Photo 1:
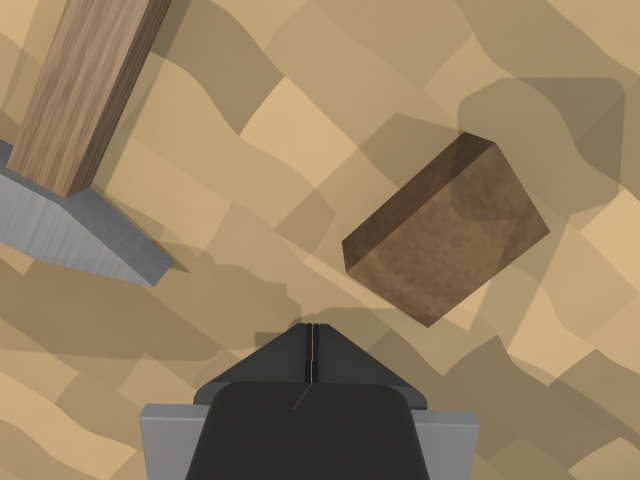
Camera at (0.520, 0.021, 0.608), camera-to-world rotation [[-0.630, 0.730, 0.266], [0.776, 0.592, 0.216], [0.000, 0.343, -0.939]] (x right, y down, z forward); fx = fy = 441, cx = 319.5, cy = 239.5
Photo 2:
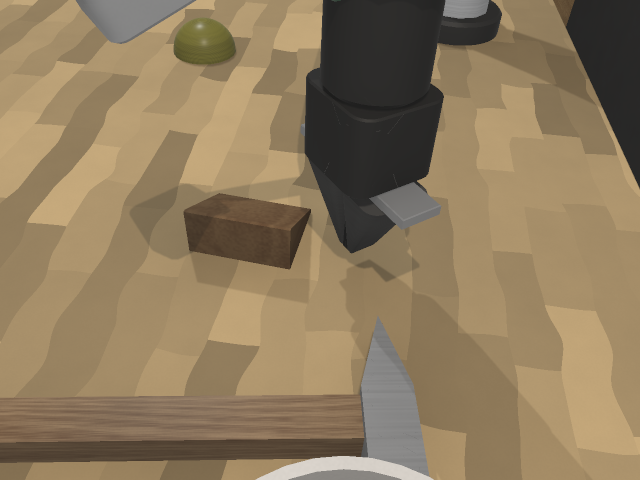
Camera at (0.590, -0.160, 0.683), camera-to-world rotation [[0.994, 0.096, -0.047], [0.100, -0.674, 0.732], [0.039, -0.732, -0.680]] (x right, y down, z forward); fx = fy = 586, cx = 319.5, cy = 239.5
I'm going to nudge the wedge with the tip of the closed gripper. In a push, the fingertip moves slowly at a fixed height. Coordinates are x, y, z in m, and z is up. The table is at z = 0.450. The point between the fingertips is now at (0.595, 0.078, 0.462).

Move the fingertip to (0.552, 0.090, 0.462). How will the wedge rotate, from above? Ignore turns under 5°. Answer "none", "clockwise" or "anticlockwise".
anticlockwise

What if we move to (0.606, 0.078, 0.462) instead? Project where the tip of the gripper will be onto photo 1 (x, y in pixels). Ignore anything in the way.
(294, 359)

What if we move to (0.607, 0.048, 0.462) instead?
(228, 318)
